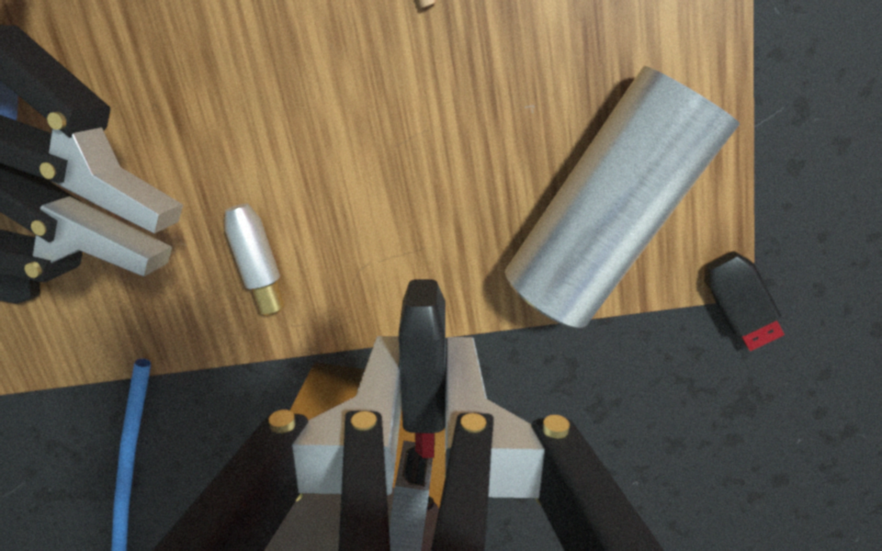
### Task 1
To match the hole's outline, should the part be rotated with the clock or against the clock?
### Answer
with
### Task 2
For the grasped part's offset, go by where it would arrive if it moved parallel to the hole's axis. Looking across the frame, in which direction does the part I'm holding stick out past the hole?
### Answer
To the right.
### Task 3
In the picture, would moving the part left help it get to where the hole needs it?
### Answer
Yes
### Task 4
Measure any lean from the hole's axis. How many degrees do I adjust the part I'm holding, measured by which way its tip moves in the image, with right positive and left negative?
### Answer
-7°
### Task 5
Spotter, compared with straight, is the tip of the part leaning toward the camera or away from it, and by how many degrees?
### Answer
Away from the camera, 7°
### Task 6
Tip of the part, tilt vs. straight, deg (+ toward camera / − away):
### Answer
-7°
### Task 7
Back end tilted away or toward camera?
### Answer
toward
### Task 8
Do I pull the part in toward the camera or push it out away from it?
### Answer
Push it out away from the camera, 3.5 mm.
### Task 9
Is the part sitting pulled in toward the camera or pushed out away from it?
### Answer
Pulled in toward the camera, 3.5 mm.
